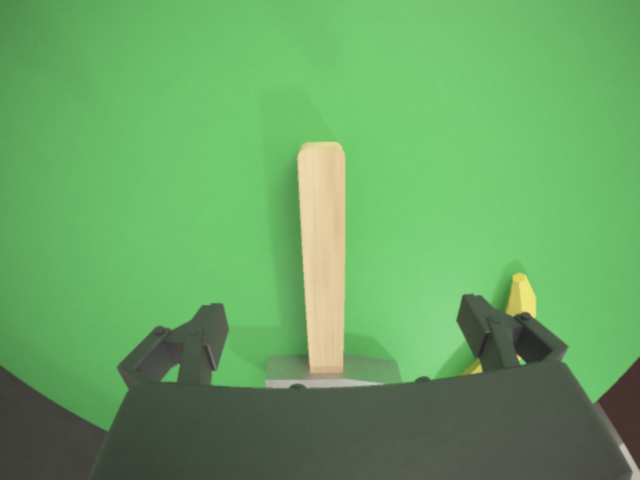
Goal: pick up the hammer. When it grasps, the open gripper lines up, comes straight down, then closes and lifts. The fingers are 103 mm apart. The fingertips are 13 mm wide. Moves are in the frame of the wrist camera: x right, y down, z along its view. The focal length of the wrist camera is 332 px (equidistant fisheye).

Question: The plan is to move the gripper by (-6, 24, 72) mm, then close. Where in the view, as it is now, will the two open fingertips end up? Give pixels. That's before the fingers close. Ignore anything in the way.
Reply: (249, 326) and (405, 321)

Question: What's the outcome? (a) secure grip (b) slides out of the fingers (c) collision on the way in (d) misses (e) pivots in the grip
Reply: a
